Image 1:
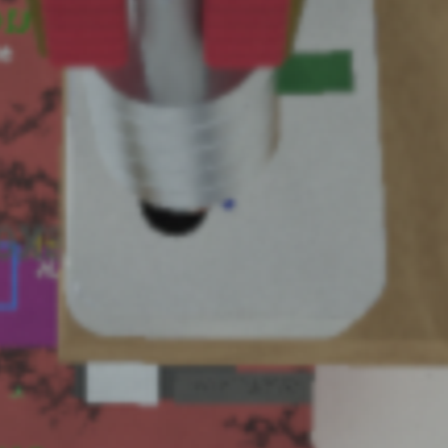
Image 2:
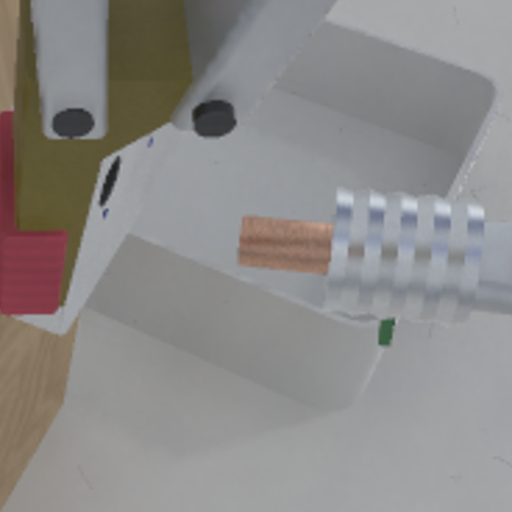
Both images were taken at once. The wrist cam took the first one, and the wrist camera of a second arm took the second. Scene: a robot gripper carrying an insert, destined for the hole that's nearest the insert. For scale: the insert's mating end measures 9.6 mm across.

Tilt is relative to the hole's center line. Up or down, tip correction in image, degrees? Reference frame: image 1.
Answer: Up 11°

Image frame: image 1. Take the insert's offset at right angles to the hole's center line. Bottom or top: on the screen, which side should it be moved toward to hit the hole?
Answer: top

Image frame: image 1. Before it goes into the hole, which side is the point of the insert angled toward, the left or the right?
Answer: It's angled toward the right.

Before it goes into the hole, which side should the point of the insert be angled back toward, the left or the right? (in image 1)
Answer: It should be angled back toward the left.
